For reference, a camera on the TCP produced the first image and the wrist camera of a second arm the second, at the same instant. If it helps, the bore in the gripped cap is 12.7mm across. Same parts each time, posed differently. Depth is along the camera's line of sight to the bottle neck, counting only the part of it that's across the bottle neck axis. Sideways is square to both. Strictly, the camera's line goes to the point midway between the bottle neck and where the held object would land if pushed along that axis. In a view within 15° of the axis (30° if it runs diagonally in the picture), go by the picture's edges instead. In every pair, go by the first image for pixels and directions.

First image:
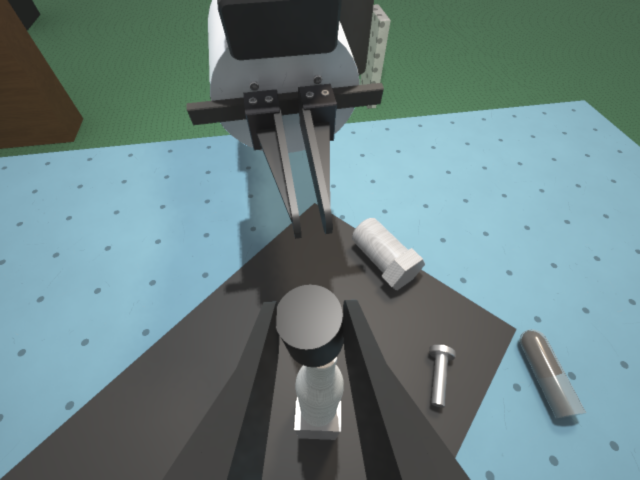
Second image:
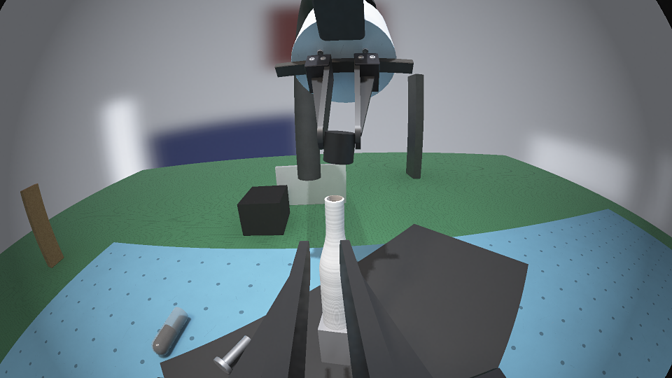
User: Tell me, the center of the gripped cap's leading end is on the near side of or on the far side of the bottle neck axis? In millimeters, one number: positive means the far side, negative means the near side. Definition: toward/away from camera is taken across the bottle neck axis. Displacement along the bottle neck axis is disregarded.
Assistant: -3
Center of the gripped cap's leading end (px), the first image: [314, 337]
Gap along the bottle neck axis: 21 mm

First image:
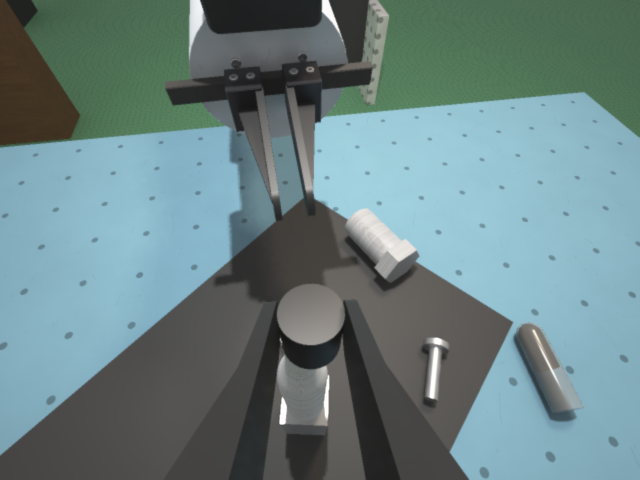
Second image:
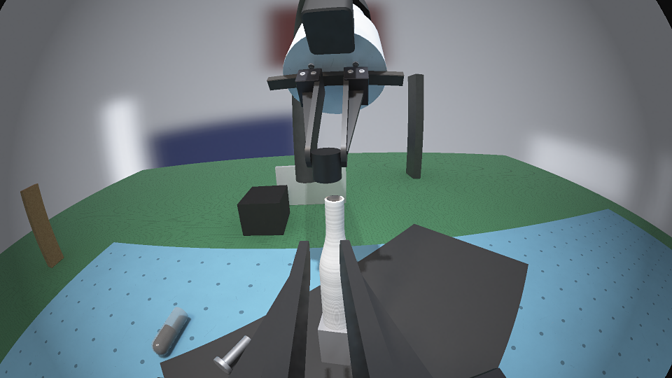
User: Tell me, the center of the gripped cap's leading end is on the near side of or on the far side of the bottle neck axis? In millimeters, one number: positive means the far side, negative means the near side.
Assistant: -5
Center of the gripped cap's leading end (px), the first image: [311, 340]
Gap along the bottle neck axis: 11 mm

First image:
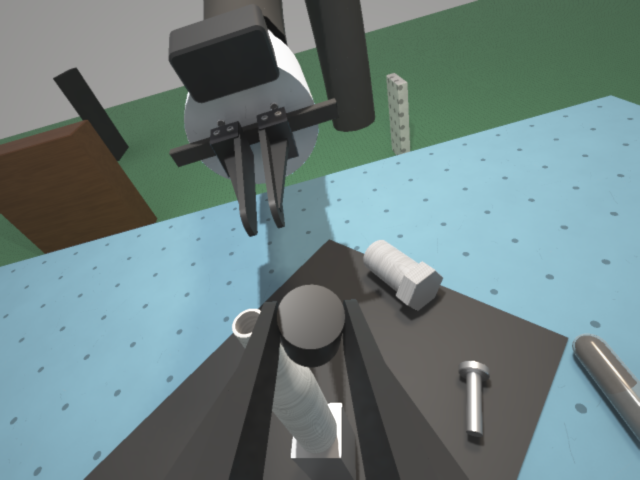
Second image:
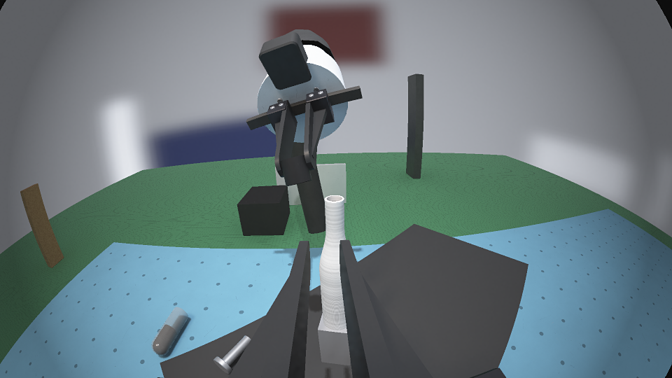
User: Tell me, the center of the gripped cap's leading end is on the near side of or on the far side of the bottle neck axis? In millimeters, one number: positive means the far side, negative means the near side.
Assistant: -22
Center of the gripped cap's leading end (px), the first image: [311, 337]
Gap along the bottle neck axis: 5 mm
